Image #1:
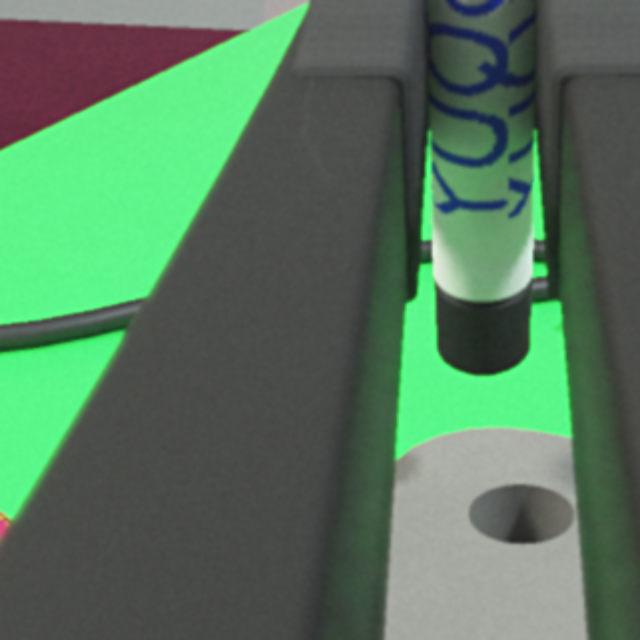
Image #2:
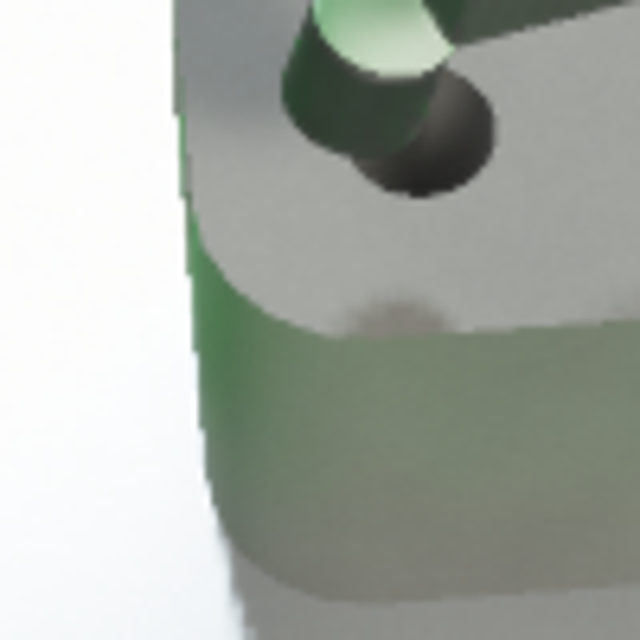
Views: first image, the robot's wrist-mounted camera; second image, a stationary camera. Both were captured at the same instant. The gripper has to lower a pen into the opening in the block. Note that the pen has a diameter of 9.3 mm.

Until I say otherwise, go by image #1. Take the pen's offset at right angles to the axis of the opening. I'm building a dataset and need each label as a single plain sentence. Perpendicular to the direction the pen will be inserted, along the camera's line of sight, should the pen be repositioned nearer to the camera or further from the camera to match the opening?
It should be repositioned nearer to the camera.
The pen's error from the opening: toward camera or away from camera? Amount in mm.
Away from camera, 7 mm.
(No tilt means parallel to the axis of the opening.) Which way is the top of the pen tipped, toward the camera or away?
toward
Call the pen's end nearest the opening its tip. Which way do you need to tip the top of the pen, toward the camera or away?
away
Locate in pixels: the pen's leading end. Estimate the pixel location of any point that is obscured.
[483, 351]
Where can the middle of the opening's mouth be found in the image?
[521, 513]
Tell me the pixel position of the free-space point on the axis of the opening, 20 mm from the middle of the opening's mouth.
[523, 315]
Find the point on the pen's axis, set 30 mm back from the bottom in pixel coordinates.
[481, 82]
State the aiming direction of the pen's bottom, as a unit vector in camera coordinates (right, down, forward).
[0.00, 0.89, 0.46]
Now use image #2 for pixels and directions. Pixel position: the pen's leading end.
[348, 108]
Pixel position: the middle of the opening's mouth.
[419, 130]
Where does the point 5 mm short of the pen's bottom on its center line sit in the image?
[367, 61]
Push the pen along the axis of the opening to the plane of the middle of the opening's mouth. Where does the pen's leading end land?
[348, 213]
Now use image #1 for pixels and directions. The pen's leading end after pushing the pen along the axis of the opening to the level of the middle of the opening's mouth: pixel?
[483, 474]
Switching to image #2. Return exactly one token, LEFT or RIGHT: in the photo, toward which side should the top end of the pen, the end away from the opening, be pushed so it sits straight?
LEFT
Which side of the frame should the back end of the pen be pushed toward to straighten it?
Left
